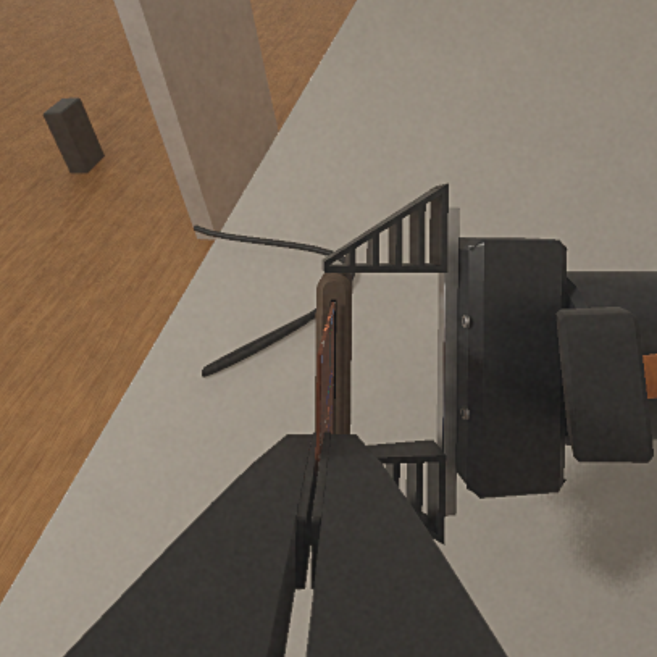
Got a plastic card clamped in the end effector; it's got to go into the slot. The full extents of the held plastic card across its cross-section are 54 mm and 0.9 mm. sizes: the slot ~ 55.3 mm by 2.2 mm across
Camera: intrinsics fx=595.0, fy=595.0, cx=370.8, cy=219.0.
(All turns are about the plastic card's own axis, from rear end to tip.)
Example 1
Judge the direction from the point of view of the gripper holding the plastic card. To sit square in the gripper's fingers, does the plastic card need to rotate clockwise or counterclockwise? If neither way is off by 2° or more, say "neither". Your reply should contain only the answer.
neither

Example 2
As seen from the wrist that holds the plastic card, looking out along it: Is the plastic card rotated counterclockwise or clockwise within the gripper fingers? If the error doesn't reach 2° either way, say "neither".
neither
